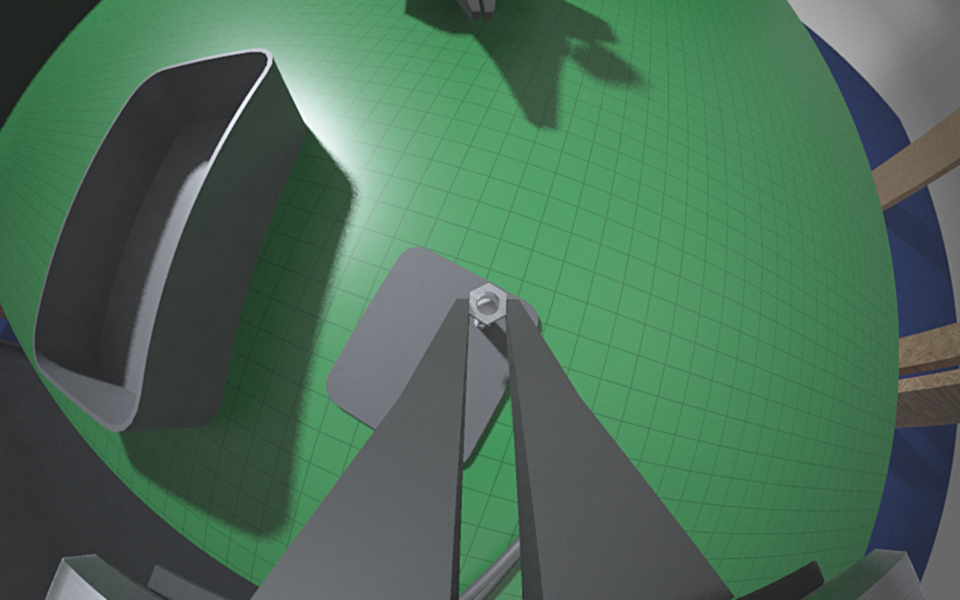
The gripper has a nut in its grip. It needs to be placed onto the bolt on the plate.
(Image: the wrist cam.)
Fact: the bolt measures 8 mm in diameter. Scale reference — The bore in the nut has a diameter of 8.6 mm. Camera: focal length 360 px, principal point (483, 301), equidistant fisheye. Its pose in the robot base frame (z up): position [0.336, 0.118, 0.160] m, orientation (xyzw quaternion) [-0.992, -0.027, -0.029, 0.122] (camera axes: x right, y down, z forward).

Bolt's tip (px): (486, 308)
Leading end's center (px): (487, 306)
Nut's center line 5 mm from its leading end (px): (487, 304)
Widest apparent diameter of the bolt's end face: 20 px
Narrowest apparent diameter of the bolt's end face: 20 px
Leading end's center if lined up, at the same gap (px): (487, 306)

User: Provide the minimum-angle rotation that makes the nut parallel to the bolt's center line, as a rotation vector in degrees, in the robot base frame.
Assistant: [-4, 3, 0]

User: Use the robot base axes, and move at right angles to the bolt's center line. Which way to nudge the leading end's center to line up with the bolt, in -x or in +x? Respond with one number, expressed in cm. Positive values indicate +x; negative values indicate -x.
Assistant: 0.00

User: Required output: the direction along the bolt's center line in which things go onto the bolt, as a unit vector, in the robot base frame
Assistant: [0.00, 0.00, -1.00]

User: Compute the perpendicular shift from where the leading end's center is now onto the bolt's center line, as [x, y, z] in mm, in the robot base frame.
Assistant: [0.0, 0.0, 0.0]

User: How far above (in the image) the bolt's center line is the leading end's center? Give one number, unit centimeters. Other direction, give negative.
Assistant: 0.00

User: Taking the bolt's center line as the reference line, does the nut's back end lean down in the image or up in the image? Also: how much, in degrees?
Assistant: 4° down
